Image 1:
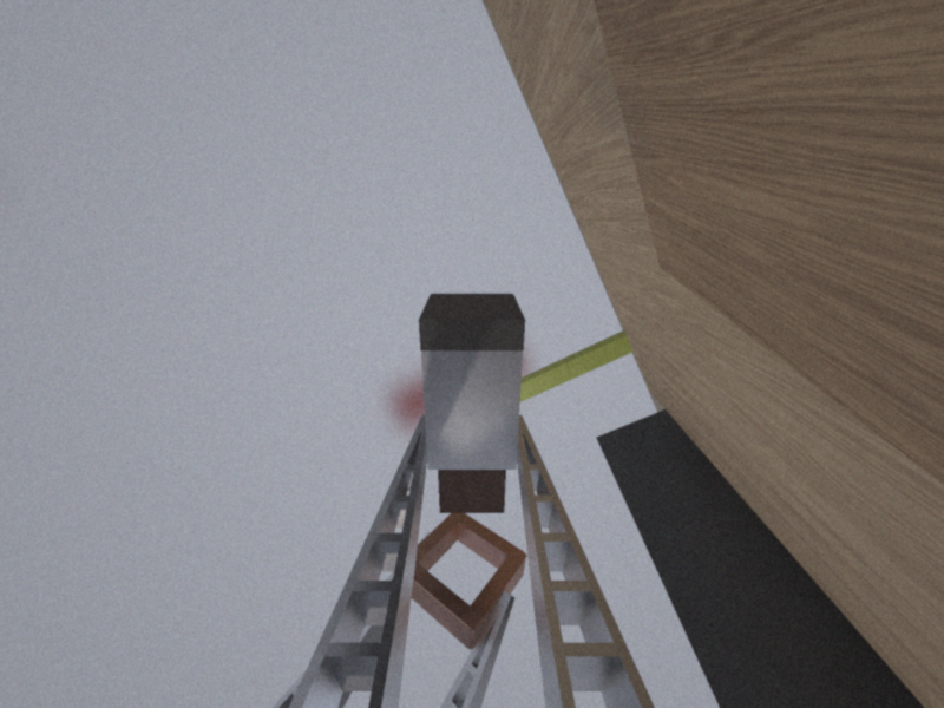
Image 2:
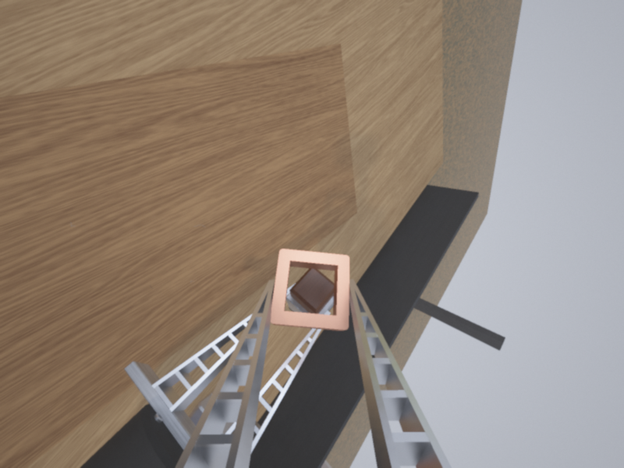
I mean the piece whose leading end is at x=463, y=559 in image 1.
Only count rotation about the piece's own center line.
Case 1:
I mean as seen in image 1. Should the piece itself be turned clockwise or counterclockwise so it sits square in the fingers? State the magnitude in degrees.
Clockwise, 5 degrees
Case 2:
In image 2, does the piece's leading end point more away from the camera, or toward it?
Away
